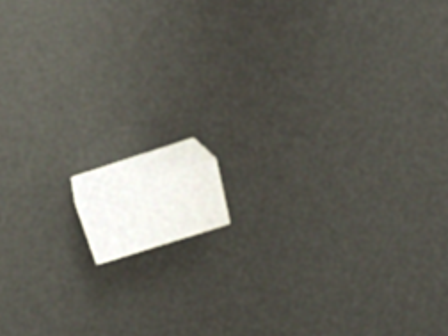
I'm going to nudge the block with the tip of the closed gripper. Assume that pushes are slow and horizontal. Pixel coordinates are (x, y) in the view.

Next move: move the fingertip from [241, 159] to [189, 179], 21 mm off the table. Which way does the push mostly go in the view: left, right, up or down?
left

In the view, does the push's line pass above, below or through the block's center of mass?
Through it

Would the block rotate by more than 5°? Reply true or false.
false
